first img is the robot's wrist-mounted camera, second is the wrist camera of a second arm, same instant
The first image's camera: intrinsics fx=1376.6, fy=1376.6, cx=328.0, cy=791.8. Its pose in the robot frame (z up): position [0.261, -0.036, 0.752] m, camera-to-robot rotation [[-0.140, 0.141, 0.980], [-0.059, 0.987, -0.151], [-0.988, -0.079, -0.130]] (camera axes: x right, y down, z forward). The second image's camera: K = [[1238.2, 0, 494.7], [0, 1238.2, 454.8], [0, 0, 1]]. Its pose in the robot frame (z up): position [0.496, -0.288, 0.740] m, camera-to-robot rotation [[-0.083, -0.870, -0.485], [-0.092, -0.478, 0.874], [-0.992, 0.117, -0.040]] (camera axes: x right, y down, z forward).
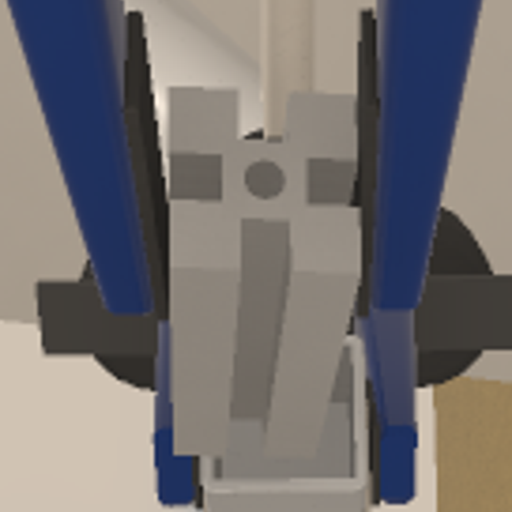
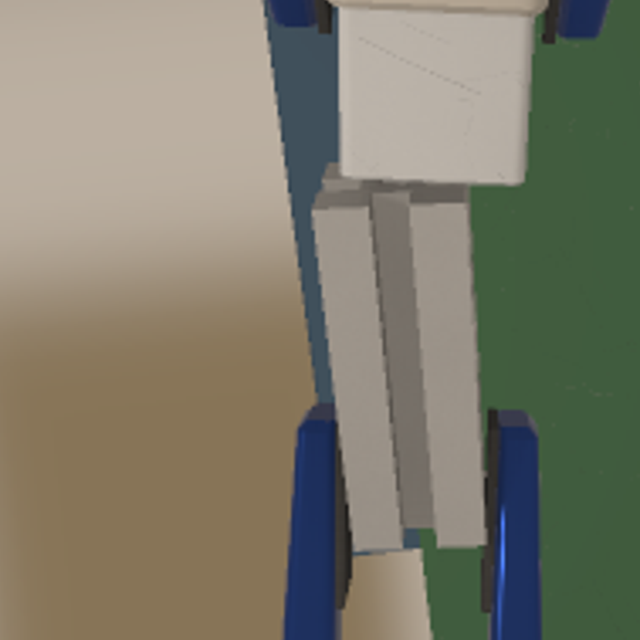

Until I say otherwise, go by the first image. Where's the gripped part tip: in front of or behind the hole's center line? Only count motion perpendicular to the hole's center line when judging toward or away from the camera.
behind
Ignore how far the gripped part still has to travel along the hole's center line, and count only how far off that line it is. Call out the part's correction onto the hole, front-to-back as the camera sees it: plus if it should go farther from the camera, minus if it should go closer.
-2.4 mm
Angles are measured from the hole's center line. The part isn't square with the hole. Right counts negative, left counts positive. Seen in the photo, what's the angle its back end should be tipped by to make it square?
5°
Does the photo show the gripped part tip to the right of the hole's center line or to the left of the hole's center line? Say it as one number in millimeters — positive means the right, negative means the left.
-5.5
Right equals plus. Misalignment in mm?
-5.5 mm
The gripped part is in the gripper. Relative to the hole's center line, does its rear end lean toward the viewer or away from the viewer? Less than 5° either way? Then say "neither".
neither
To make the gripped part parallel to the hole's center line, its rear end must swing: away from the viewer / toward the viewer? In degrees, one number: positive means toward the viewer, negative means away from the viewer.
-2
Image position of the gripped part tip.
(243, 389)
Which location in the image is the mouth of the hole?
(283, 411)
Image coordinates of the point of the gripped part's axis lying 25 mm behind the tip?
(251, 307)
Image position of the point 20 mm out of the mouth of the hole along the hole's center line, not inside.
(280, 347)
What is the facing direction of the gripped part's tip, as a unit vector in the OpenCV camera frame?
[-0.10, 0.12, 0.99]
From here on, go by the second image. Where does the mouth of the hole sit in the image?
(435, 158)
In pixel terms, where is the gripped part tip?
(393, 181)
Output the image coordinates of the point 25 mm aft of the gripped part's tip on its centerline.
(408, 348)
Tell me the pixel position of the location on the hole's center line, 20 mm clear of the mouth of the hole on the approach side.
(432, 295)
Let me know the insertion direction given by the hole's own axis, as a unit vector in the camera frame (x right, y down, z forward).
[0.04, -0.88, -0.48]
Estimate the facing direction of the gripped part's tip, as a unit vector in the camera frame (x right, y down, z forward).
[-0.04, -0.86, -0.50]
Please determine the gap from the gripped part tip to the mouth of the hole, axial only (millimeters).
3.0
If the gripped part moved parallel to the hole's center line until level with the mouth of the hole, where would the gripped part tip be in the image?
(393, 160)
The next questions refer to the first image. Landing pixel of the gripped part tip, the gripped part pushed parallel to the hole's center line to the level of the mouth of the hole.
(244, 398)
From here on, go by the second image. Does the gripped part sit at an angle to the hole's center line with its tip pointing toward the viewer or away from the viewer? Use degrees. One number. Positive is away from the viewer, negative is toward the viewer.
-1
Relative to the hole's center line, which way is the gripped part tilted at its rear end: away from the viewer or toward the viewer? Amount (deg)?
1° away
